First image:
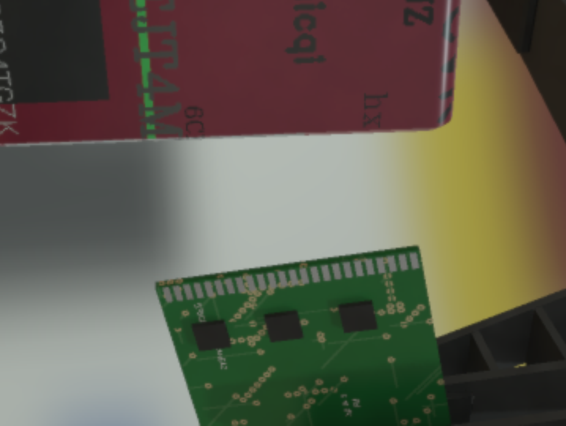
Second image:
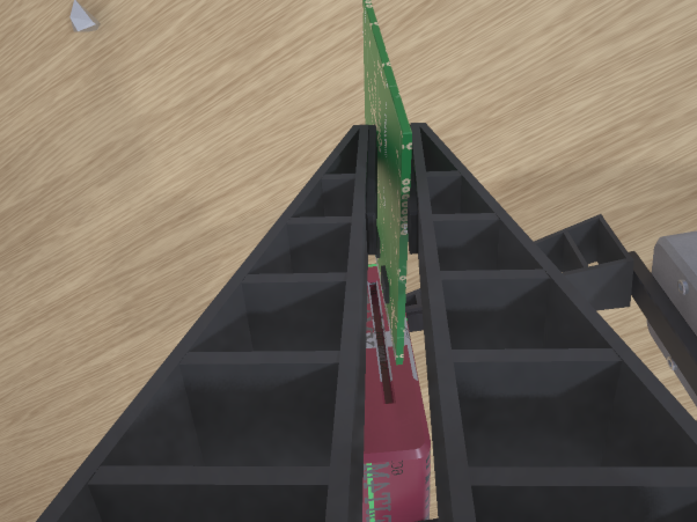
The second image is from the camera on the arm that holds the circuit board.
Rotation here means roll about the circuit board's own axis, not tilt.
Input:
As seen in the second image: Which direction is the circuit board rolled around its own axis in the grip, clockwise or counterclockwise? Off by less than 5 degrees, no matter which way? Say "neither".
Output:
Counterclockwise

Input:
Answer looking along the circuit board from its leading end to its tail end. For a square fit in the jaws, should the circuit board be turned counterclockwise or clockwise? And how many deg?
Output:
8 degrees counterclockwise

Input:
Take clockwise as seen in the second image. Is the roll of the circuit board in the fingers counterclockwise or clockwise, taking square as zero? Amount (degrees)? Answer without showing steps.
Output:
8 degrees counterclockwise

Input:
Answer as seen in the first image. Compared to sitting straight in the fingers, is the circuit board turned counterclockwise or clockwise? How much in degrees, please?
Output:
8 degrees clockwise

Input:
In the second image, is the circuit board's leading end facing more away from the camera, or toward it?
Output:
Away
